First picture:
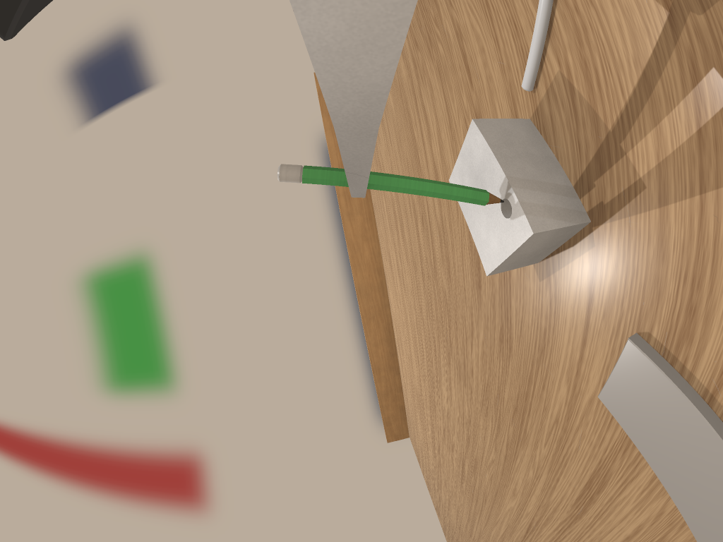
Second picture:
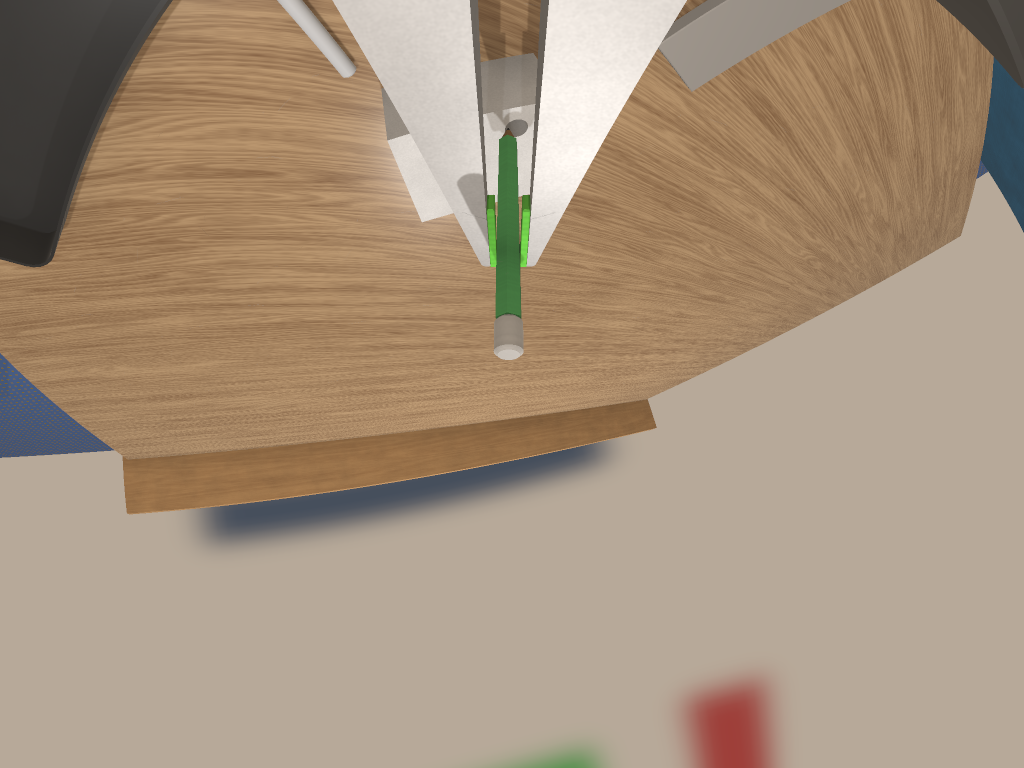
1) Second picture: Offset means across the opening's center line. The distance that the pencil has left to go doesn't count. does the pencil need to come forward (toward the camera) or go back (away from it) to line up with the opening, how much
back, 1.8 mm
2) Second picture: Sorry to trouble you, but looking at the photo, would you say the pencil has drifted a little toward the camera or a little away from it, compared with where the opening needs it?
toward
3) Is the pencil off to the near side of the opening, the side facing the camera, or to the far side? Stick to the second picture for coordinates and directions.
near
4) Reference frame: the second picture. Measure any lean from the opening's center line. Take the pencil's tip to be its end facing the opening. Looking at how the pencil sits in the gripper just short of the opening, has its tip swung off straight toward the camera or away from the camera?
Its tip has swung 12.1° away from the camera.
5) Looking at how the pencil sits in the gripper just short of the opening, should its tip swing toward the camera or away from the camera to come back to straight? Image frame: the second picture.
Its tip should swing 12.1° toward the camera.
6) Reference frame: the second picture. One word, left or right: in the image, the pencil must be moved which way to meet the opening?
right
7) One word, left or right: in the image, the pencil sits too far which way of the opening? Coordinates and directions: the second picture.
left
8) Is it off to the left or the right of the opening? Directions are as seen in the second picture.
left
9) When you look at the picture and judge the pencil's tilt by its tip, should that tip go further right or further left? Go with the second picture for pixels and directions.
The tip should go further left.
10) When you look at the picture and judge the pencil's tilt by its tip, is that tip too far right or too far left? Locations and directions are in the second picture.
The tip is too far right.
